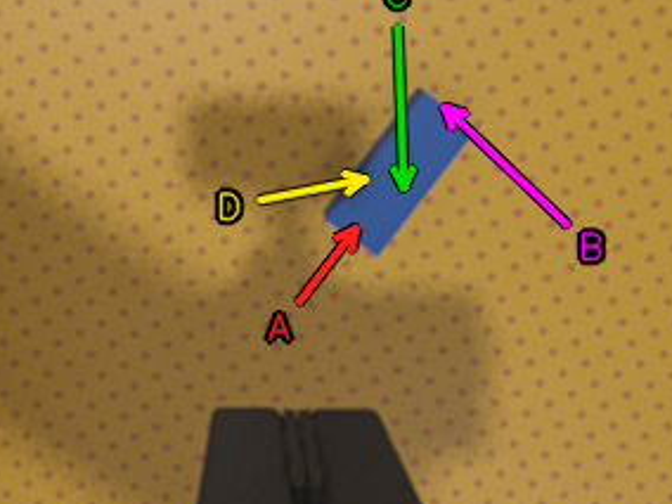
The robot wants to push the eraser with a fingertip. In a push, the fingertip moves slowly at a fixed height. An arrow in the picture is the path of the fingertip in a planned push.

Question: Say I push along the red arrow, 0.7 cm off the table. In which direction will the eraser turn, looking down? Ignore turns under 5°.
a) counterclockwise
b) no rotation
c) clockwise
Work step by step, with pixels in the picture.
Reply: The push goes from (299, 301) to (355, 228).
In the picture, it goes mostly up.
The center of mass is at (398, 171).
The push's line passes through the center of mass.
Pushing up, through the center of mass, slides it with almost no turn.
Answer: b
